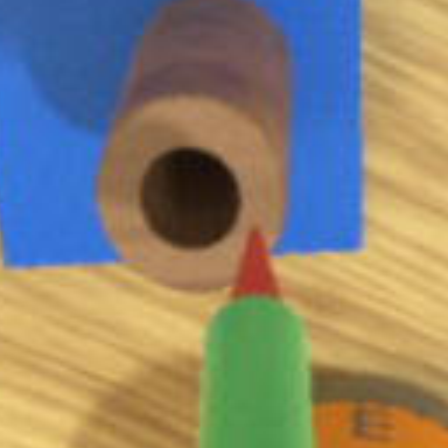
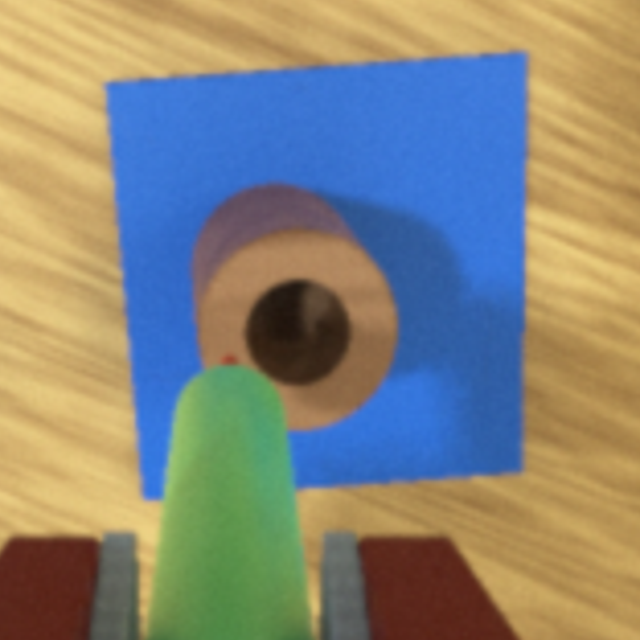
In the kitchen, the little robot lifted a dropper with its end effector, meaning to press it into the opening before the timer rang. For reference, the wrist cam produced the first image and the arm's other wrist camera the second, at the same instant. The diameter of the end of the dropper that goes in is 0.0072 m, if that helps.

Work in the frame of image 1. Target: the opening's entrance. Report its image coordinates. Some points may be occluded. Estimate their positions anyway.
[190, 200]

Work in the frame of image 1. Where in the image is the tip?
[255, 234]

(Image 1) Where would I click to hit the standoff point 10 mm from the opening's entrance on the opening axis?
[183, 234]

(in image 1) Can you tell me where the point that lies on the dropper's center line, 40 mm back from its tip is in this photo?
[255, 417]

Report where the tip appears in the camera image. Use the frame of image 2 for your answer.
[229, 361]

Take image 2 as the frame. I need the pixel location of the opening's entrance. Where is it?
[298, 333]

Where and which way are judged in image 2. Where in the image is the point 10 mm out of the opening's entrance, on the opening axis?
[305, 352]

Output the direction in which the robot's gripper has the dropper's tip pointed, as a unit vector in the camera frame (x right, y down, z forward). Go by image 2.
[0.00, -0.41, 0.91]

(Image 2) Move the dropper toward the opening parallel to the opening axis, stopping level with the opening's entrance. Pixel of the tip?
[226, 339]

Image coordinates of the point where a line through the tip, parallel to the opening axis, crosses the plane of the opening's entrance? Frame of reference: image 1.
[259, 195]

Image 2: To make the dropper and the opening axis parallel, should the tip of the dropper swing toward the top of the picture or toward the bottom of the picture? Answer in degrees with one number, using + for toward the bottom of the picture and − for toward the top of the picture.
-1

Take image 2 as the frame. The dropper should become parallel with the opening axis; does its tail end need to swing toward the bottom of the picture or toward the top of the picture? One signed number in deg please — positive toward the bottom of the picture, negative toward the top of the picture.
1

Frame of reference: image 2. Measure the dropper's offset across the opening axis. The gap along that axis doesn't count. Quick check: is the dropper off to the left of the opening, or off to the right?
It's off to the left.

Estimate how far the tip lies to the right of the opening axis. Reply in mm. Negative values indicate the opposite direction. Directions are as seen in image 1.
8
